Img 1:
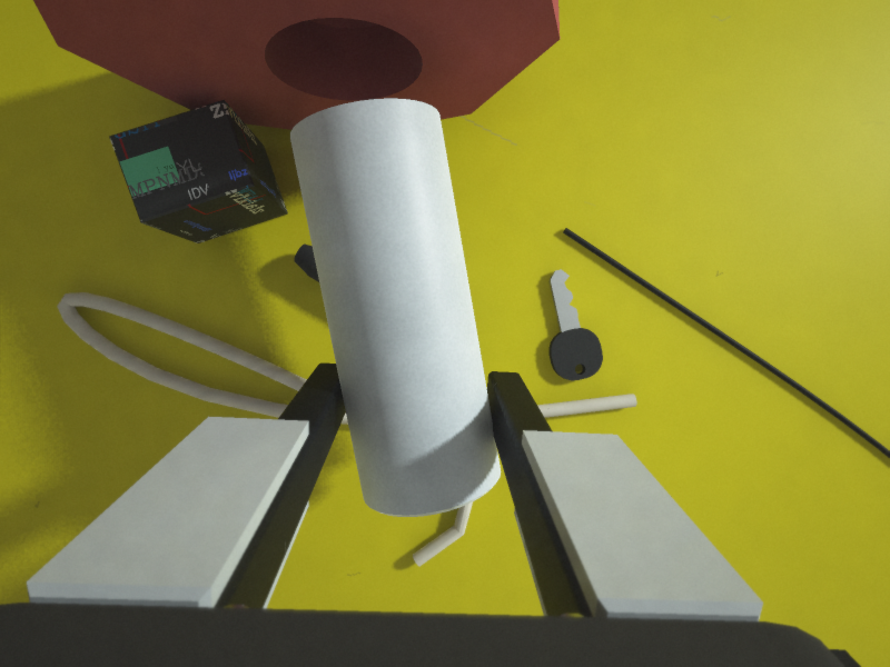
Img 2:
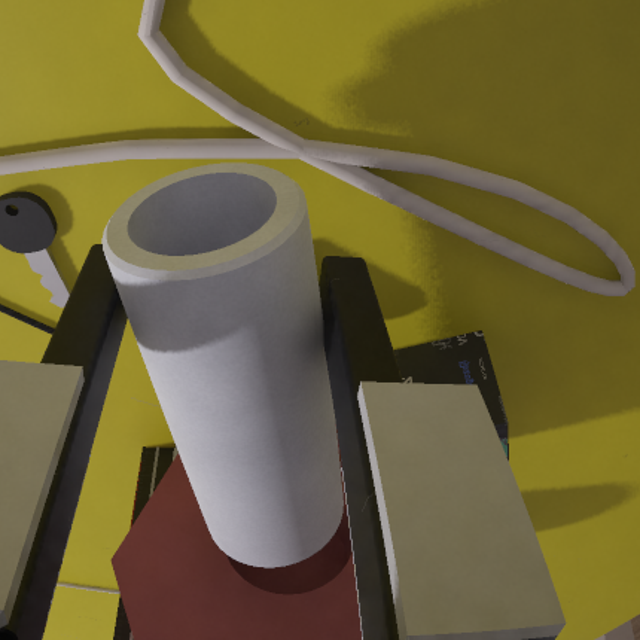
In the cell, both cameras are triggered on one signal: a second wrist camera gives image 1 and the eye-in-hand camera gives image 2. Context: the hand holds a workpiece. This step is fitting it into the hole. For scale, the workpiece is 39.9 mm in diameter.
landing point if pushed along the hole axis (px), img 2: [274, 533]
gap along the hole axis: 17 mm
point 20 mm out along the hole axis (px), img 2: [290, 503]
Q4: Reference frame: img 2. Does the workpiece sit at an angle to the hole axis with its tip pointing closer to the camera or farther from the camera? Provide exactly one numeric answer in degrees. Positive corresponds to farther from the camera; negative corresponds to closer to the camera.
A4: -4
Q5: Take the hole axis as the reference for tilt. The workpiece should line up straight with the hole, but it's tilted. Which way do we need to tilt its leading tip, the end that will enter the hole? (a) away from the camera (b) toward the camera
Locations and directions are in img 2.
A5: a
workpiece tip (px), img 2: [274, 507]
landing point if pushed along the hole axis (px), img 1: [363, 65]
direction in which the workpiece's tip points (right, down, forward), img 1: [-0.17, -0.98, -0.10]
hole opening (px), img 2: [289, 534]
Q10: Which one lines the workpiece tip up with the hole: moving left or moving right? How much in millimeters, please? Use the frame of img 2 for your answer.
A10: right, 5 mm
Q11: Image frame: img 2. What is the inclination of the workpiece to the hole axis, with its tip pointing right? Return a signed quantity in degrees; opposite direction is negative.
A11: +8
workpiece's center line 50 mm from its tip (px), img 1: [400, 313]
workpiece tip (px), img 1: [366, 129]
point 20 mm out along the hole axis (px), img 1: [349, 141]
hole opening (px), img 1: [346, 65]
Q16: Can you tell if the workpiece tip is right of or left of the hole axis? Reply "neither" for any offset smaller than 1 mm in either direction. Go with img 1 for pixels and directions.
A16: right
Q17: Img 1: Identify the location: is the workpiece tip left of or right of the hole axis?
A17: right
